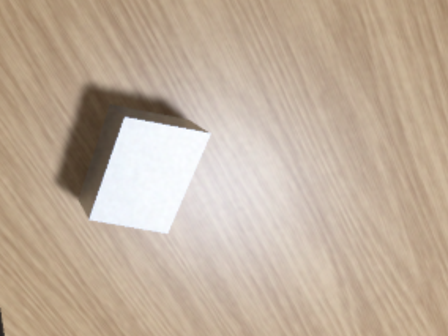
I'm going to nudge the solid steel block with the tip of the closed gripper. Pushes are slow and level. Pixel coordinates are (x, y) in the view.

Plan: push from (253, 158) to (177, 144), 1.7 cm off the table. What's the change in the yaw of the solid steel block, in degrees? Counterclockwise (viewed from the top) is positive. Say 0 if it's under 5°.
31
